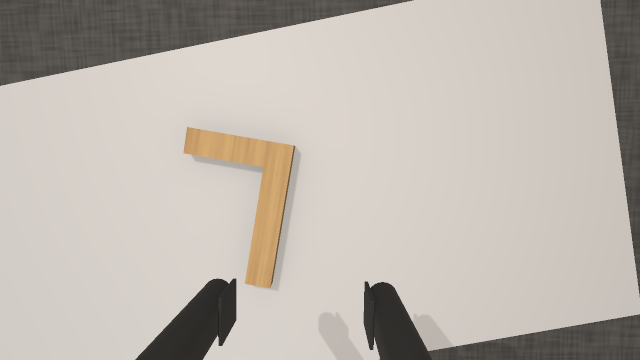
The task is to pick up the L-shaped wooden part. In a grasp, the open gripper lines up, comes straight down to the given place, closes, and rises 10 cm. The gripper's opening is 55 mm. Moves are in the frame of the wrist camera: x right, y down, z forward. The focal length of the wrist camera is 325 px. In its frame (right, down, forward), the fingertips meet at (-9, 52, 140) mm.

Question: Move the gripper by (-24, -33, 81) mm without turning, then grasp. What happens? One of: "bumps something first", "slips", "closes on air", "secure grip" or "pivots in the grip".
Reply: closes on air

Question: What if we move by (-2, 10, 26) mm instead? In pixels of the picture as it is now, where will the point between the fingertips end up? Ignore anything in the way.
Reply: (299, 300)

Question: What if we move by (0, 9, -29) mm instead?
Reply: (294, 357)

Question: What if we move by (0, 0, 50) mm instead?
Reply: (305, 269)

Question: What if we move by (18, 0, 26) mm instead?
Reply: (337, 281)
